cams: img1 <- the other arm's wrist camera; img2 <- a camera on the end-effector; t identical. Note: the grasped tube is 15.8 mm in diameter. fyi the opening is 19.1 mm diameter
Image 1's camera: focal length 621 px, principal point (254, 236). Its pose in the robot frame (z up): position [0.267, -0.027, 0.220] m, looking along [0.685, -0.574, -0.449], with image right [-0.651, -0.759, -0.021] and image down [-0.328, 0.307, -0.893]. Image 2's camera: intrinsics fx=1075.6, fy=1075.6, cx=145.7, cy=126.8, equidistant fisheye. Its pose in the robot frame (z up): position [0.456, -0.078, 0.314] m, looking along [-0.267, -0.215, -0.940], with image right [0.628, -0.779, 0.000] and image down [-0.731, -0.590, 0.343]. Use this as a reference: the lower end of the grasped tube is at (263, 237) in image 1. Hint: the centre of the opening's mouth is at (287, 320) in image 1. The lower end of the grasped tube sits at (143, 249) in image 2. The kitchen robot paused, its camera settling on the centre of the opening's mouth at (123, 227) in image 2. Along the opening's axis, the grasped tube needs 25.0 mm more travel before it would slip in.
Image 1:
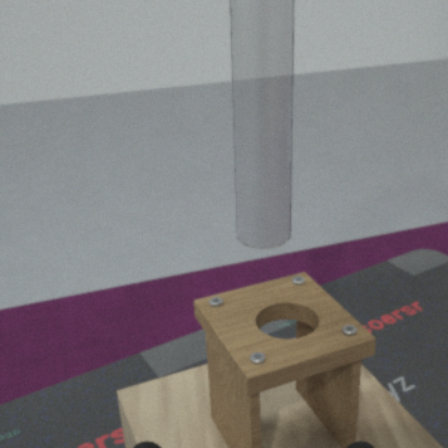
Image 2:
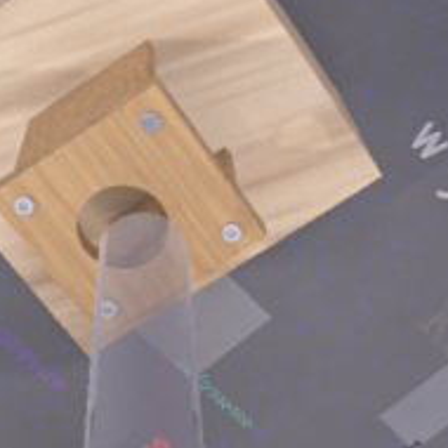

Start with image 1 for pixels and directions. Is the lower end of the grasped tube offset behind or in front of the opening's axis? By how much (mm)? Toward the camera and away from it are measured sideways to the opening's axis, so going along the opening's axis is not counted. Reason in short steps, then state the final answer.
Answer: Image 1: tip at (263, 237), opening at (287, 320)
Image 2: tip at (143, 249), opening at (123, 227)
Let g be the gap along the axis, d the offset away from image 1's camera, and s the offset to the right in image 1
s ≈ -6.8 mm
In image 1 it looks 23.6 mm out along the axis: 0.83 g + 0.56 d + 0.01 s = 23.6
In image 2 it looks 3.8 mm across the axis (right is positive): 0.98 d + 0.21 s = 3.8
Solving: g = 24.9 mm, d = 5.3 mm
Answer: 5.3 mm behind
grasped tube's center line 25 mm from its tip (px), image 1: (263, 154)
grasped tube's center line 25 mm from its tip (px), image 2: (143, 319)
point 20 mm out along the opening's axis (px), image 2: (120, 273)
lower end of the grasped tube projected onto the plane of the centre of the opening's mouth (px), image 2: (143, 194)
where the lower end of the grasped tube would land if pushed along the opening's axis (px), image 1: (264, 310)

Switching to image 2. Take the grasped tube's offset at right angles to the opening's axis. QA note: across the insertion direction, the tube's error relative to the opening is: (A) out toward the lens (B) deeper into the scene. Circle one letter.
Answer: A
